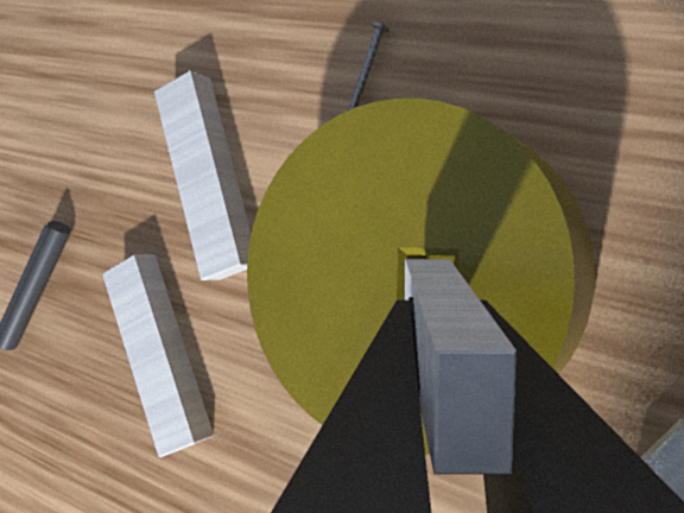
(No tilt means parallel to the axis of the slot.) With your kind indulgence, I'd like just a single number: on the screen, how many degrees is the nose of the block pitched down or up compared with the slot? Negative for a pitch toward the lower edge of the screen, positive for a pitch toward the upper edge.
+13°

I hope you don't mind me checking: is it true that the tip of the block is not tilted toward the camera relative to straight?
Yes

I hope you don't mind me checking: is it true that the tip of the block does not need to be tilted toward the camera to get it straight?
No

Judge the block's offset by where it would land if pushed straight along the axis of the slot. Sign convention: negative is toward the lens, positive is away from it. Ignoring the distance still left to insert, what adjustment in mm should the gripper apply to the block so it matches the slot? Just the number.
2.2

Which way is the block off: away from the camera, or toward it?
toward

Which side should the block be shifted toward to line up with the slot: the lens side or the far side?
the far side
